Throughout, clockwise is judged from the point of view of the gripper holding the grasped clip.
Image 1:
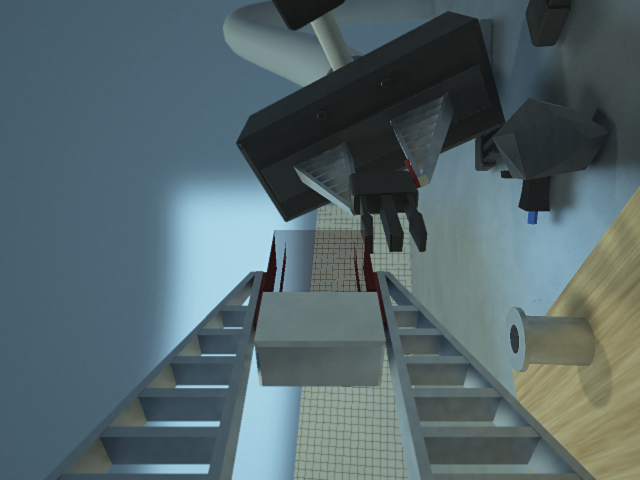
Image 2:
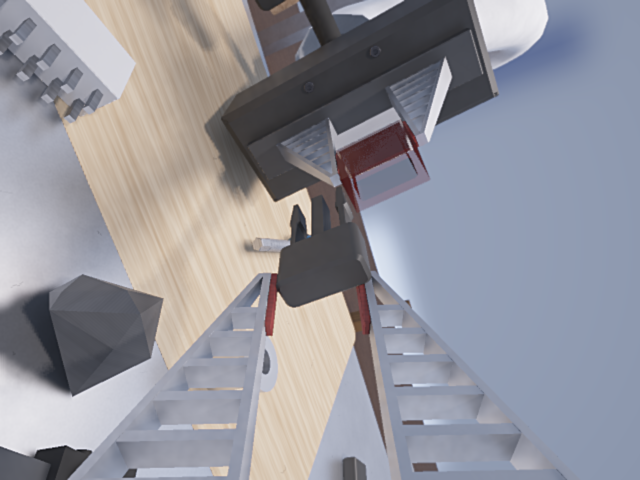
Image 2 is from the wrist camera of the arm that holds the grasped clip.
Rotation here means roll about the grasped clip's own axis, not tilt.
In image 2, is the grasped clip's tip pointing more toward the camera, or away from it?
away

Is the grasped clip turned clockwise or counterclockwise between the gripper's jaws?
counterclockwise
